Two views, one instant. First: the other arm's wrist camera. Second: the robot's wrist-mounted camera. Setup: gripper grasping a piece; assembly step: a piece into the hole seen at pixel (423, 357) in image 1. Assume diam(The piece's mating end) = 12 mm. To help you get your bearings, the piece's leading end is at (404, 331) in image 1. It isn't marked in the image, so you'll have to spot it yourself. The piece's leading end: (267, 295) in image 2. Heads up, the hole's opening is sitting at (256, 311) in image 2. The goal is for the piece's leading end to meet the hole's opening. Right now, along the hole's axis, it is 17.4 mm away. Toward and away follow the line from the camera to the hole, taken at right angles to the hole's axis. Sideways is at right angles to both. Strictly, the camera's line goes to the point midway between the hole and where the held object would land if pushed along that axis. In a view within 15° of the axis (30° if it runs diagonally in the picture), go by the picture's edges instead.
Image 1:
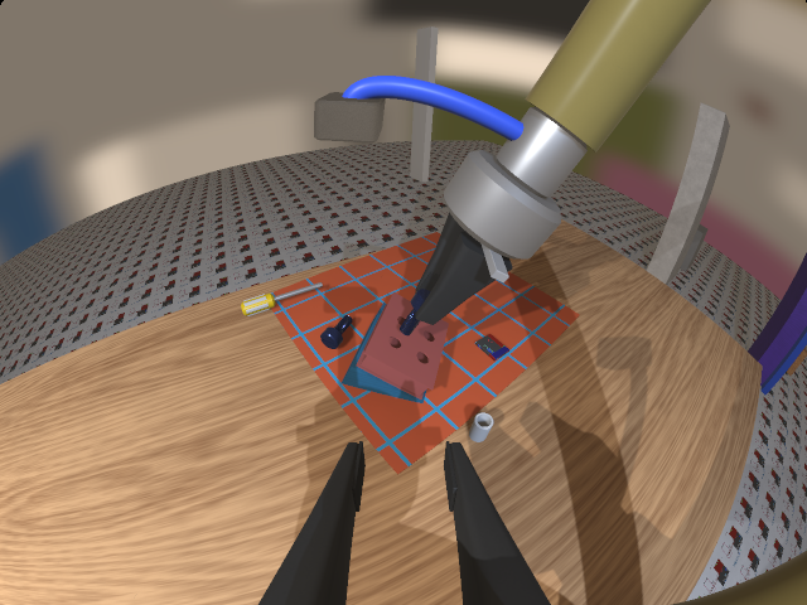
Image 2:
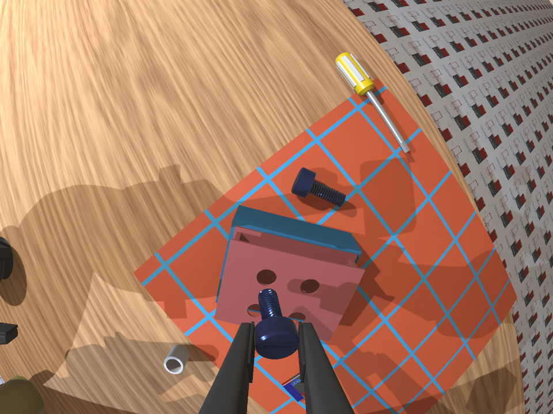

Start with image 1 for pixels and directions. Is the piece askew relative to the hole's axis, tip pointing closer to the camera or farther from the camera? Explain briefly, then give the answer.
Tip at (404, 331)
10 mm back along its center line: (410, 323)
If it were straight, that would be at (410, 324)
The difference has a component of 1.3 px farther from the camera
At about 0.77 px/mm, that's 1.3 / 0.77 = 1.7 mm
Its rear end leans asin(1.7 / 10) = 10° that way, so its tip points closer to the camera
=> closer

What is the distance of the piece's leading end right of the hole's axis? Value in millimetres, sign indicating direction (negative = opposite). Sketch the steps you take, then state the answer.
Tip at (404, 331), hole at (423, 357)
Gap along the axis ≈ 17.4 mm
Pushed straight in, it lands at (396, 341)
Its miss has a component of 30.3 px left
Scale that way ≈ 1.06 px/mm
Offset = 30.3 / 1.06 = 28.6 mm
=> -28.6
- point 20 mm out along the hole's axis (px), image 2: (254, 330)
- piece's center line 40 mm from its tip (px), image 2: (277, 344)
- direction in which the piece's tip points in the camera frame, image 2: [-0.16, -0.37, 0.92]
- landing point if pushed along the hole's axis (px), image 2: (268, 279)
